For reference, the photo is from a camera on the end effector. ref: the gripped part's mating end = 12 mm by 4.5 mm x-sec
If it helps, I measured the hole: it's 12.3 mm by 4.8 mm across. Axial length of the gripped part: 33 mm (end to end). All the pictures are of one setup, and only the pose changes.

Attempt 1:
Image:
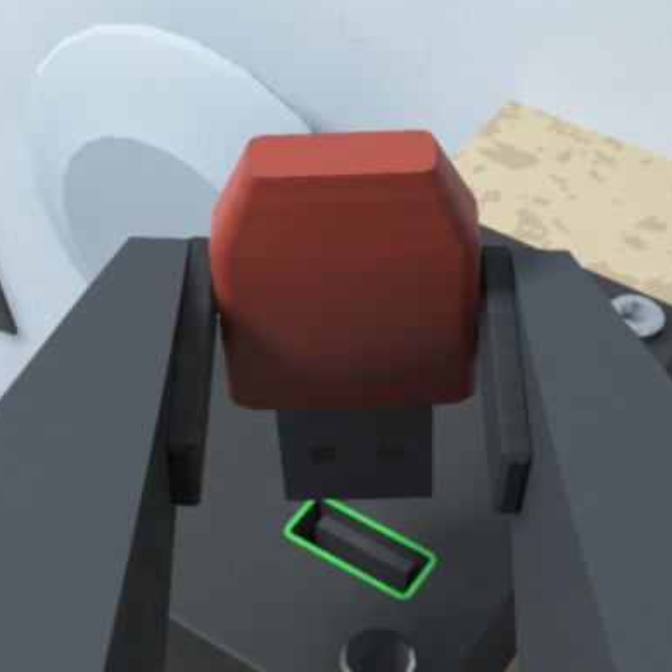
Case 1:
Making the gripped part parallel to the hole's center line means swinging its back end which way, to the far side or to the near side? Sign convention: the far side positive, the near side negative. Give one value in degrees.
-2

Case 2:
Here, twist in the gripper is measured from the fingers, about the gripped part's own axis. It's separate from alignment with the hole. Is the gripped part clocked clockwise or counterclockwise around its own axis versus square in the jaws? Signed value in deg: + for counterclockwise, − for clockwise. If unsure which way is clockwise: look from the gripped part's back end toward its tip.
0
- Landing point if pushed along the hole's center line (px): [355, 563]
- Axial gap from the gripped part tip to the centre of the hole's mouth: 11.5 mm

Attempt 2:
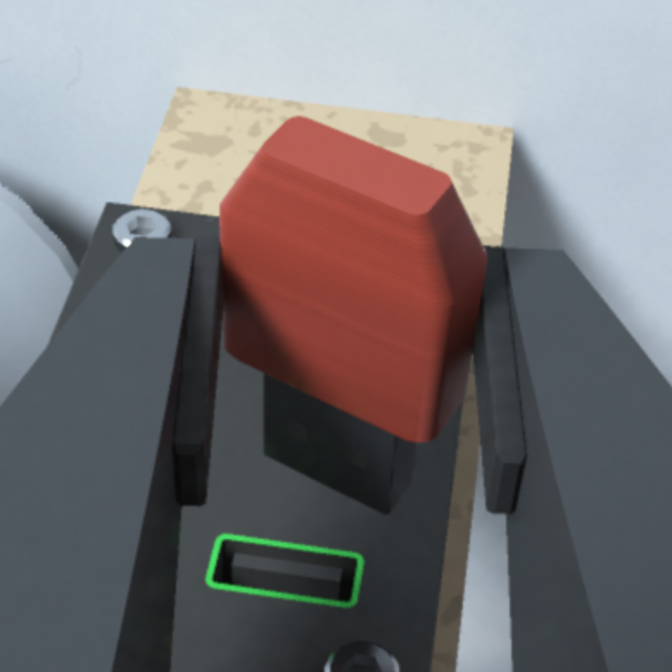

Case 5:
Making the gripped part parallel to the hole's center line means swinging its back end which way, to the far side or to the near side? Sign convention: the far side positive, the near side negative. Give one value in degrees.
1

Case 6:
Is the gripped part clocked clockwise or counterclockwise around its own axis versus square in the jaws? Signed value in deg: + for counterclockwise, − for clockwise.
-30
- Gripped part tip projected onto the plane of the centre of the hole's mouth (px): [333, 544]
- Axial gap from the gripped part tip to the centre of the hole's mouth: 10.8 mm

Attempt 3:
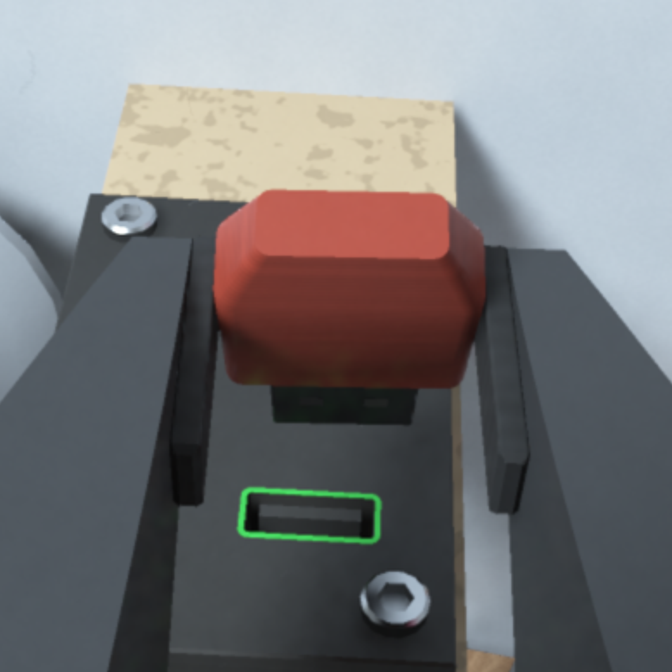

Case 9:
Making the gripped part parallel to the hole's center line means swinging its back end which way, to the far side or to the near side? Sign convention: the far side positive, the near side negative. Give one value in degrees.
21

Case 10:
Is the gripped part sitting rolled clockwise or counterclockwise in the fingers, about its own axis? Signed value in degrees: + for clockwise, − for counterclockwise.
0
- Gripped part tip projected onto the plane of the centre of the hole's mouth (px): [336, 510]
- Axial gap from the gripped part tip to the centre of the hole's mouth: 15.6 mm

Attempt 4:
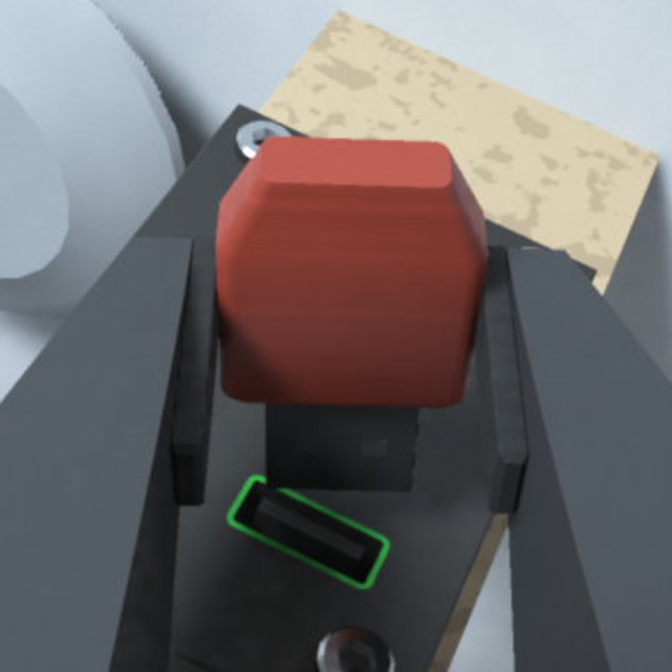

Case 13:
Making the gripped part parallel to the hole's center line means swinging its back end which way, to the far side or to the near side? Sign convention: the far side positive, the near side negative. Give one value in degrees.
-1

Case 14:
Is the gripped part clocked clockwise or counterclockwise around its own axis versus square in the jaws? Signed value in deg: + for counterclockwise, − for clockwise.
0
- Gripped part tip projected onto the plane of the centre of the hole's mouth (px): [328, 496]
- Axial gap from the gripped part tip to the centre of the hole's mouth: 4.0 mm

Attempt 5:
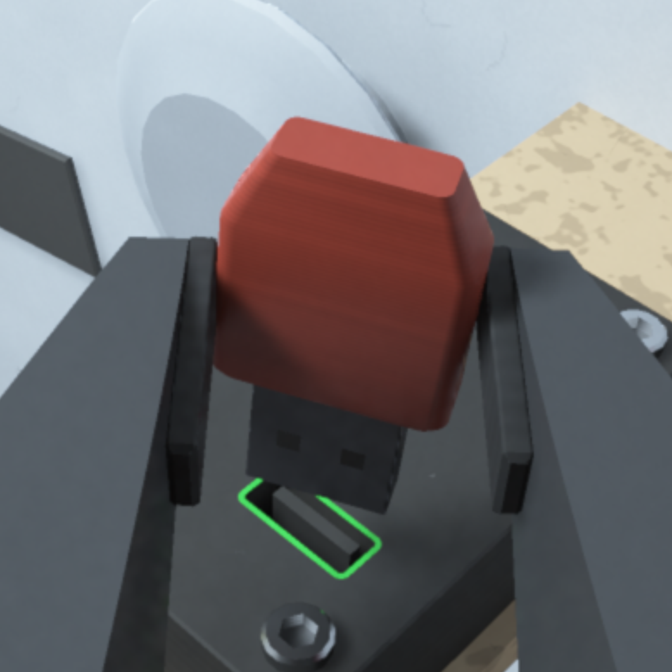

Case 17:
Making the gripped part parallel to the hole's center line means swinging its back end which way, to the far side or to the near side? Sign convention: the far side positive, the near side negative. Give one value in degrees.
-3

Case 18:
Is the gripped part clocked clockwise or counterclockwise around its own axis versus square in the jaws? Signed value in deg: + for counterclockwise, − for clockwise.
-16
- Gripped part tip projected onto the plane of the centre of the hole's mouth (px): [318, 552]
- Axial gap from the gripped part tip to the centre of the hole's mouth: 10.5 mm

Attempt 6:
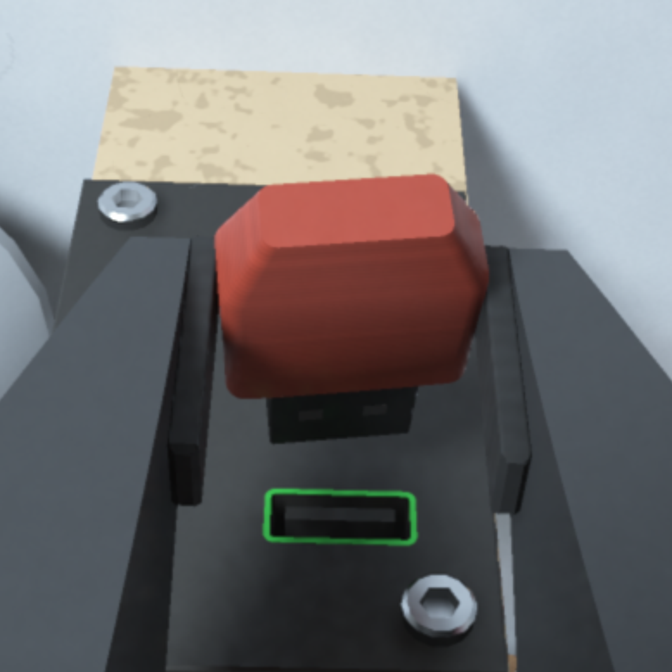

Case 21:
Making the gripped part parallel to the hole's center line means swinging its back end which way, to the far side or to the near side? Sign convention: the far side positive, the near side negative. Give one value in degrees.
17

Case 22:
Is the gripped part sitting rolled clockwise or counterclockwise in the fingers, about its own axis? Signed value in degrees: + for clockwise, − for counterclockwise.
-7
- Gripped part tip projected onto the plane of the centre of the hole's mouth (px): [334, 469]
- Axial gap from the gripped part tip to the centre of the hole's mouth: 7.3 mm

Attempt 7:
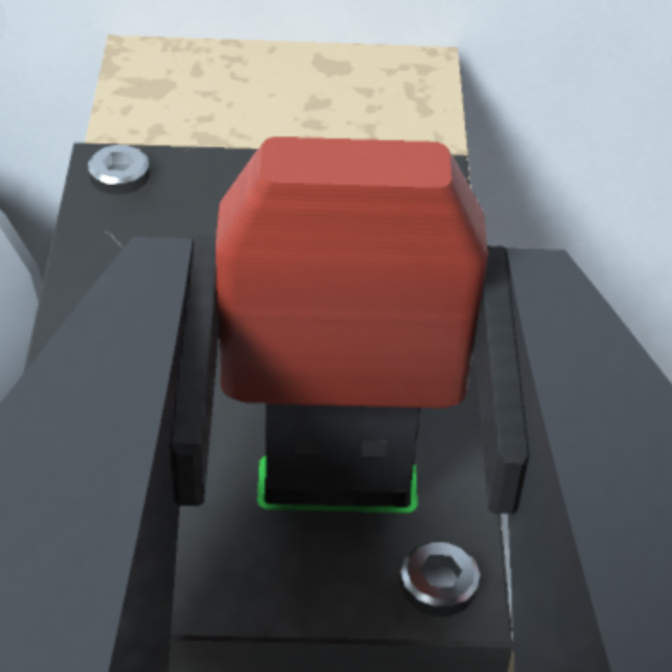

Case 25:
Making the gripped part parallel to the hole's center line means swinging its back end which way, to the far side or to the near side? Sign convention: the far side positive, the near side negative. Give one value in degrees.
0

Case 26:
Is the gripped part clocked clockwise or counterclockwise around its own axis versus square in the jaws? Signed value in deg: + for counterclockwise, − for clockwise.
0
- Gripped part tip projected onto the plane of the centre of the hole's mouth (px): [337, 483]
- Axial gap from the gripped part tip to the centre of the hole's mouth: 1.7 mm

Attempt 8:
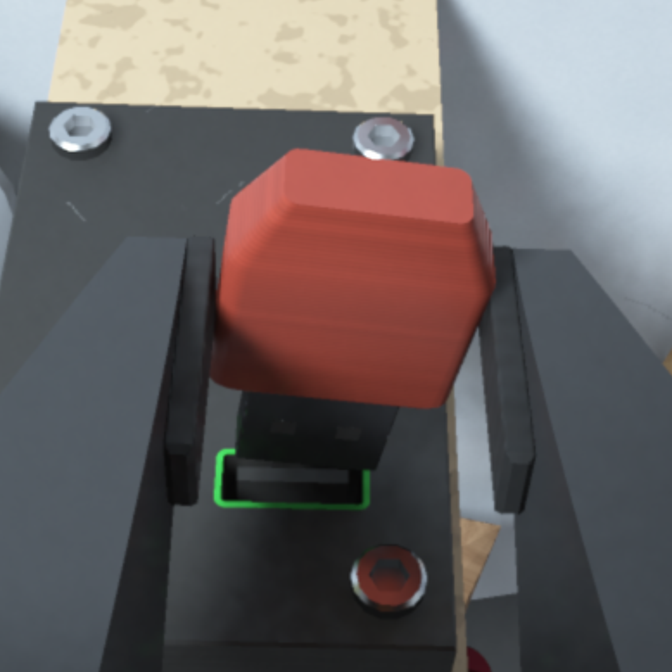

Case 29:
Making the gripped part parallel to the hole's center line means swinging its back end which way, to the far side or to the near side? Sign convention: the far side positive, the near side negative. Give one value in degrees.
0

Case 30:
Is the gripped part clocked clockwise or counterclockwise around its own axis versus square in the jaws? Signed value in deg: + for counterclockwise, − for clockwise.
0
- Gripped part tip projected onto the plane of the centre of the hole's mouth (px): [305, 465]
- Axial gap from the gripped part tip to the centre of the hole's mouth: 3.7 mm
